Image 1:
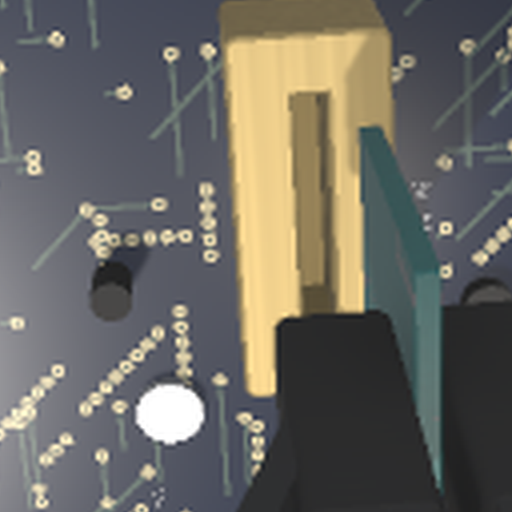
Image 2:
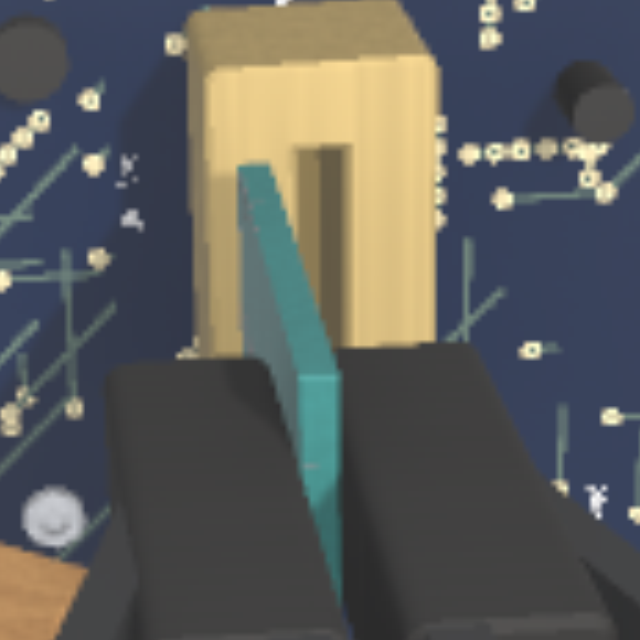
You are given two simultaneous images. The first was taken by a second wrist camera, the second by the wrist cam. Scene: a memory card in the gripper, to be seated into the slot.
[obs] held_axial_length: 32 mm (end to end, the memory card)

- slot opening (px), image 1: (316, 221)
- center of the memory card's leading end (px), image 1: (373, 246)
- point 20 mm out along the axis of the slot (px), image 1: (338, 313)
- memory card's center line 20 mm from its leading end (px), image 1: (405, 344)
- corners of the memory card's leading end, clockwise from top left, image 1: (358, 126), (381, 124), (386, 359), (365, 361)
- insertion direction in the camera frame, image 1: [0.00, -0.41, 0.91]
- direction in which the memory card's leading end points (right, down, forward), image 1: [-0.01, -0.42, 0.91]
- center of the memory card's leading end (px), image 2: (256, 331)
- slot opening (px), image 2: (323, 323)
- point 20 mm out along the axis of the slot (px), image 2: (371, 461)
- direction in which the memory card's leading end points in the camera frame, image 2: [0.02, -0.40, 0.91]
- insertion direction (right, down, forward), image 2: [0.01, -0.41, 0.91]
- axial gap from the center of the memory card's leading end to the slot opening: 3.6 mm
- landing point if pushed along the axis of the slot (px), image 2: (250, 309)
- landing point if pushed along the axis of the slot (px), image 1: (368, 231)

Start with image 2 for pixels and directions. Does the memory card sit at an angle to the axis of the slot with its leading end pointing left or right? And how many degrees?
0 degrees

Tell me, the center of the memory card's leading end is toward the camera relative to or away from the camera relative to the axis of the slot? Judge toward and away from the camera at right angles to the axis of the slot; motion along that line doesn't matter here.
toward

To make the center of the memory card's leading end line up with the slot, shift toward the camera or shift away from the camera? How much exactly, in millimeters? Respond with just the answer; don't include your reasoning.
away, 2.6 mm

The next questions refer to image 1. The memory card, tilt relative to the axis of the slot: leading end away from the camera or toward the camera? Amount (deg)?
0 degrees
